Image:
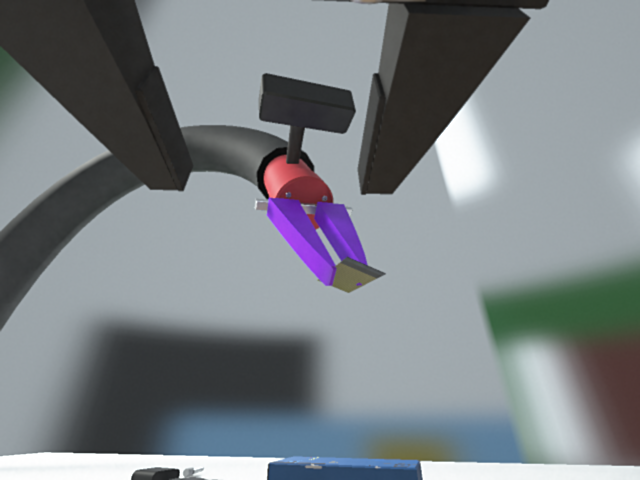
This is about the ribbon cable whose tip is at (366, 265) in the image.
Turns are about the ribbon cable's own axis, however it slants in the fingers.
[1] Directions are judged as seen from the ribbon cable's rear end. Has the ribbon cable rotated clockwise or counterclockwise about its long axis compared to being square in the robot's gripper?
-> Counterclockwise
